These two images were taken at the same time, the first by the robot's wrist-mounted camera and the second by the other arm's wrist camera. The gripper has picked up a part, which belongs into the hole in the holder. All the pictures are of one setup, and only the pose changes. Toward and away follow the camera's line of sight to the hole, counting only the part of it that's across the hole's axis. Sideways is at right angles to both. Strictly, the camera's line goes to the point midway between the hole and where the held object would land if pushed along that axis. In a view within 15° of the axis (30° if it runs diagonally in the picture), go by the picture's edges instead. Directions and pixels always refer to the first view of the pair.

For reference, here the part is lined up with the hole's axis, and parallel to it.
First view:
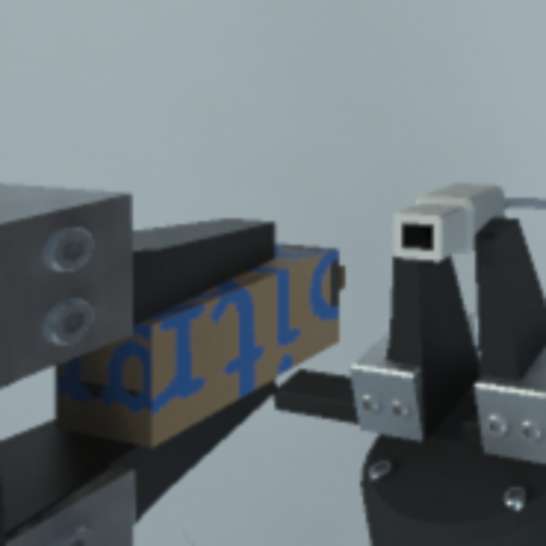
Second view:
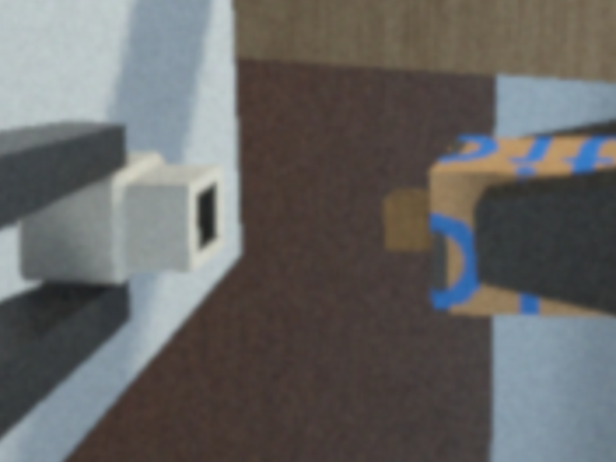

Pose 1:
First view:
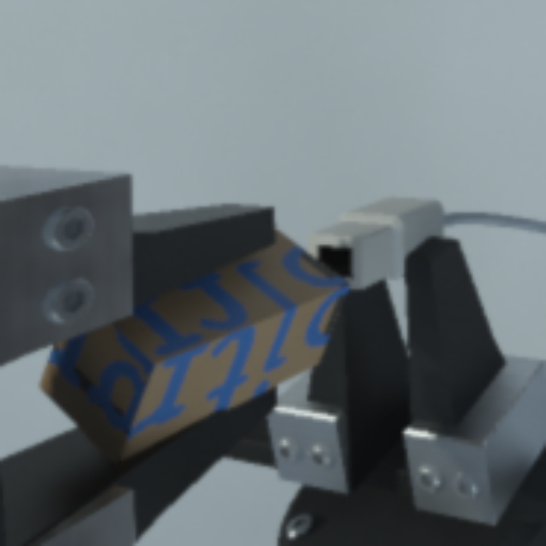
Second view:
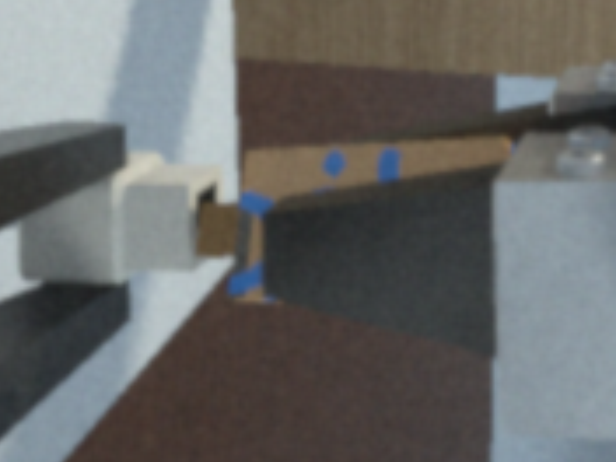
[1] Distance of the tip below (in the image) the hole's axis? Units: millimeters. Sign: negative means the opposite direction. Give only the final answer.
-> 3
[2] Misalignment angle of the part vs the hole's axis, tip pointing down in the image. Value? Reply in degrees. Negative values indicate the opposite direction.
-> 3
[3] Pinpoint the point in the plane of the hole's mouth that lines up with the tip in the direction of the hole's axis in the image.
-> (338, 279)

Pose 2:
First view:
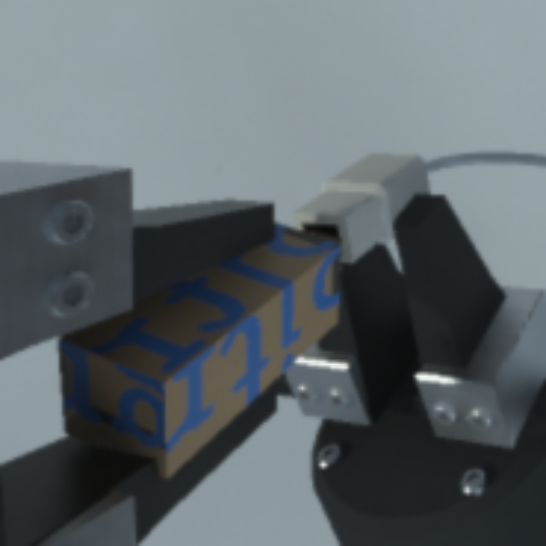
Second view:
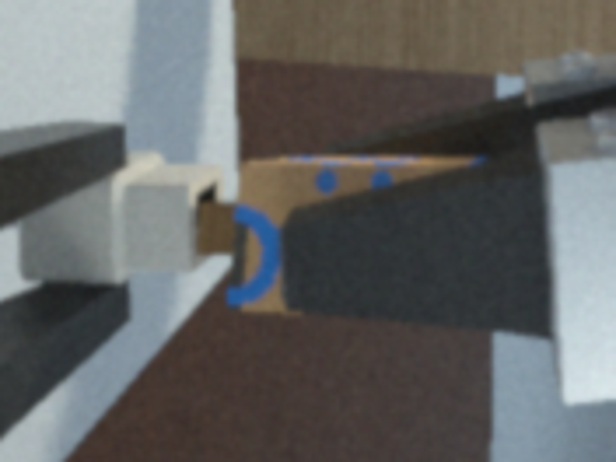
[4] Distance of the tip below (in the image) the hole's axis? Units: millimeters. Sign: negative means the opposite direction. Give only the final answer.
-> 1
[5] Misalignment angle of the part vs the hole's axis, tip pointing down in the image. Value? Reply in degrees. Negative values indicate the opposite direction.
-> -1
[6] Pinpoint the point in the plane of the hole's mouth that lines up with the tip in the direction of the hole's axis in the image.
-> (327, 243)

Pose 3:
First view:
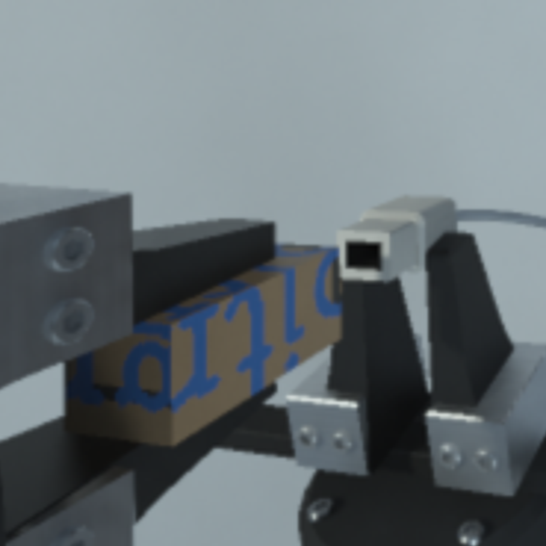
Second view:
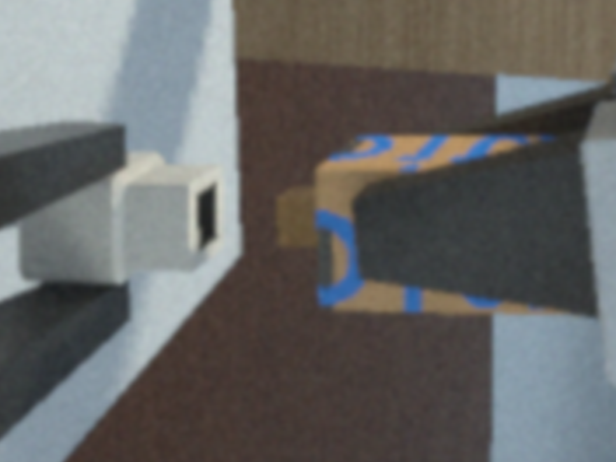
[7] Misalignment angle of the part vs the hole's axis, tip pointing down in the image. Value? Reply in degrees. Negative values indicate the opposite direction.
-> 0
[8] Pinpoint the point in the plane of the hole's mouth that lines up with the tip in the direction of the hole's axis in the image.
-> (362, 255)

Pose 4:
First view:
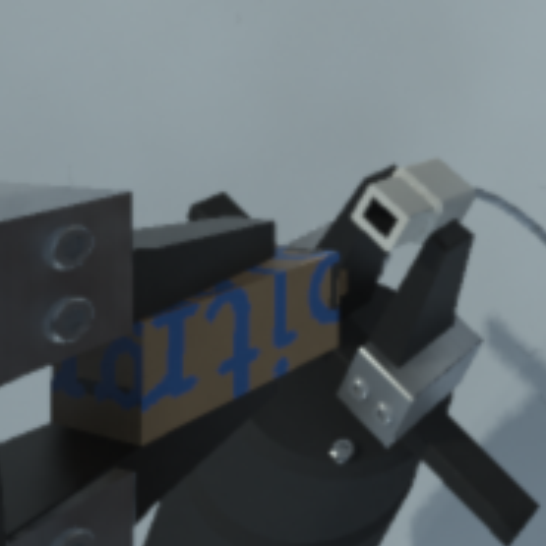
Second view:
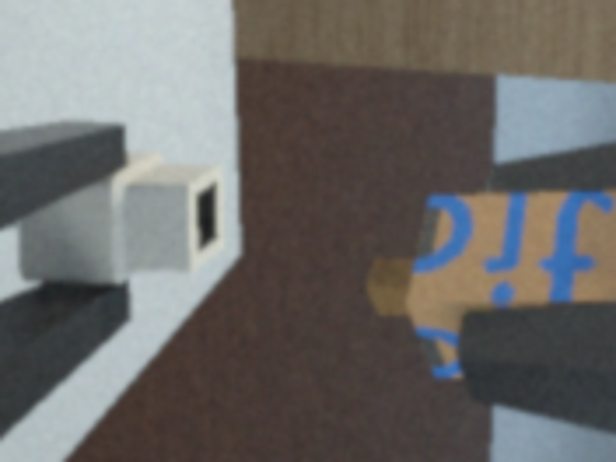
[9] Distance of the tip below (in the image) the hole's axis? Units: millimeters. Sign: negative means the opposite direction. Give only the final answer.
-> 7
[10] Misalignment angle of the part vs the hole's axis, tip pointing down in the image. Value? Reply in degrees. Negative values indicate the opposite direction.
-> 2
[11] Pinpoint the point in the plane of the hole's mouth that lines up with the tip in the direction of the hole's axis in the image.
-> (413, 243)
